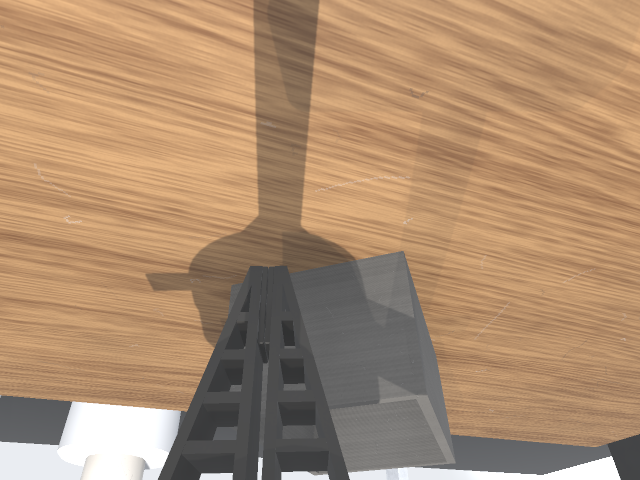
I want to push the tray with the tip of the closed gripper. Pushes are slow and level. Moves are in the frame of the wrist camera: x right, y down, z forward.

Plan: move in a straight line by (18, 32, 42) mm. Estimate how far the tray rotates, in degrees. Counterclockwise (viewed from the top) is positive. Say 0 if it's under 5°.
0

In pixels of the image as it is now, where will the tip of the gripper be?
(327, 349)

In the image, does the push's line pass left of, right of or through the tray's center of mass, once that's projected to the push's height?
Through it

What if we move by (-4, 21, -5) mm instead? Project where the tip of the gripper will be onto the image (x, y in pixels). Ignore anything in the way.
(255, 351)

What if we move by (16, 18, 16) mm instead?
(322, 327)
